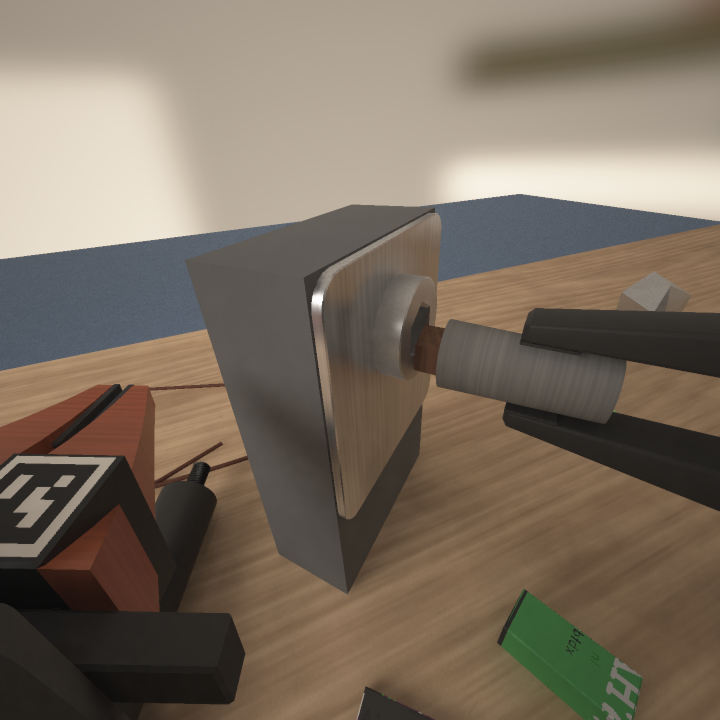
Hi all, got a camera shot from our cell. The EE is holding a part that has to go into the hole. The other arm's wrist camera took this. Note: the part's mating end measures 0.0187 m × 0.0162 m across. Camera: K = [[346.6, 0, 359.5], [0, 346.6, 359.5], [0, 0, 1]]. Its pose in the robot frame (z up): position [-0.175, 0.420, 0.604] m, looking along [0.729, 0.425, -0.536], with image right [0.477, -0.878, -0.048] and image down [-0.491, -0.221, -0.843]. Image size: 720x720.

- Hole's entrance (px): (420, 330)
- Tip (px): (421, 348)
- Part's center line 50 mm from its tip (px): (582, 383)
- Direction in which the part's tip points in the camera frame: [-0.88, -0.22, 0.43]
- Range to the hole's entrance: 12.2 cm
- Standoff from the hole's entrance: 0.8 mm
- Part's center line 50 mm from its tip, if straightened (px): (582, 383)
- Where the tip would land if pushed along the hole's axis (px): (419, 348)

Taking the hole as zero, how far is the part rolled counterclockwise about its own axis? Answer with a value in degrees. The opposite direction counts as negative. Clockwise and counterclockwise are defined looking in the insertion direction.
-6

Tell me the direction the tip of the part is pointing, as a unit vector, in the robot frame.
[0.00, 1.00, 0.00]

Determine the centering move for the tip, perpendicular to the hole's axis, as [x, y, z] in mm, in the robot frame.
[-0.2, 0.0, 7.4]

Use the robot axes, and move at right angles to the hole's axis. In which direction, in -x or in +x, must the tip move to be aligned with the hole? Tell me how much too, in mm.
-x, 0.2 mm

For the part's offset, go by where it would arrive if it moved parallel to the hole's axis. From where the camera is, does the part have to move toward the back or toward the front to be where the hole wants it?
front

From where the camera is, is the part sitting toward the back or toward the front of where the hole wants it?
back

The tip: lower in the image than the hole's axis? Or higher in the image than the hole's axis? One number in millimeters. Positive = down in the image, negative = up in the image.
+6.3

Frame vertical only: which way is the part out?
Toward the bottom

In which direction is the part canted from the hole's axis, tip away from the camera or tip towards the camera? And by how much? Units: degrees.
0°
